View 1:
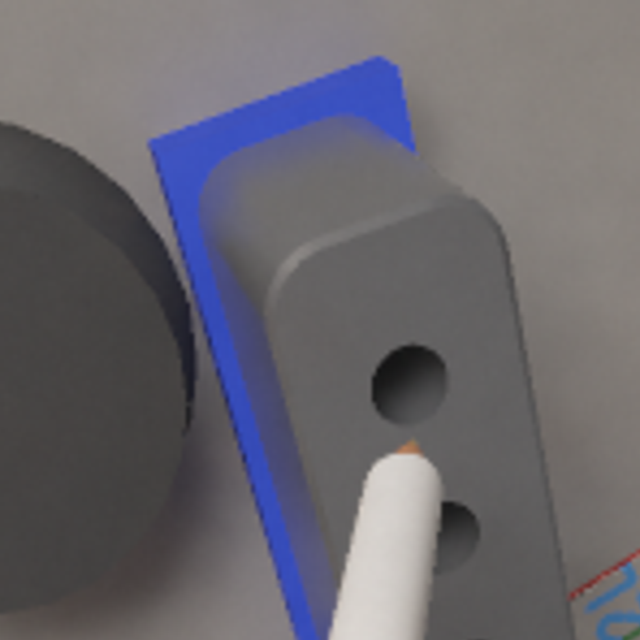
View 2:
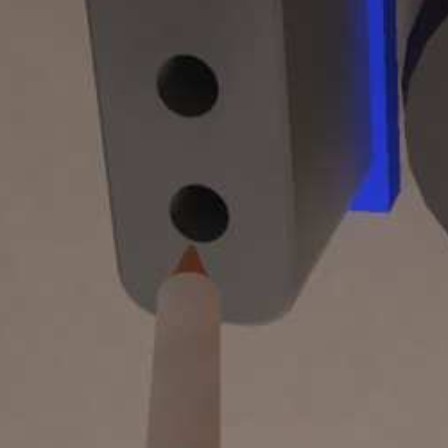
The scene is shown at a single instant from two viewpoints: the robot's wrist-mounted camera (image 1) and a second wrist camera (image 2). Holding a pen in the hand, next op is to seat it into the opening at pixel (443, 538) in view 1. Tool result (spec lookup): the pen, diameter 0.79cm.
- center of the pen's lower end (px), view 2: (191, 246)
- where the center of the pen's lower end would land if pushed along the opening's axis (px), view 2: (221, 208)
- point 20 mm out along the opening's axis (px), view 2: (135, 135)
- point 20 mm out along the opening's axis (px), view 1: (490, 605)
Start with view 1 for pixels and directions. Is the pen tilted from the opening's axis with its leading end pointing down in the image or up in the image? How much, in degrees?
1.0° up
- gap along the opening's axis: 13.3 mm
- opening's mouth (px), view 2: (187, 86)
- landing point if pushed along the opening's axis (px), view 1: (383, 405)
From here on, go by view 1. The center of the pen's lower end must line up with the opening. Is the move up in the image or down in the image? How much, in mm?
16.3 mm down
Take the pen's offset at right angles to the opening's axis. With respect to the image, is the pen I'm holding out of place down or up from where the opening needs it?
up
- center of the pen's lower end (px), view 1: (412, 443)
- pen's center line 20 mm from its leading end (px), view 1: (399, 513)
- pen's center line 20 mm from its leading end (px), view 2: (188, 323)
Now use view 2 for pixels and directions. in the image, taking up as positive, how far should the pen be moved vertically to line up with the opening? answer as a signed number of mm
+17.8 mm
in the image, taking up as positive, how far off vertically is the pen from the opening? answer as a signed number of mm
-17.8 mm
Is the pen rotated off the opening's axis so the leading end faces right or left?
left
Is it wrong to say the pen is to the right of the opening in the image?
No
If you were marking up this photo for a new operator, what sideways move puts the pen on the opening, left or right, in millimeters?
Left, 4.2 mm
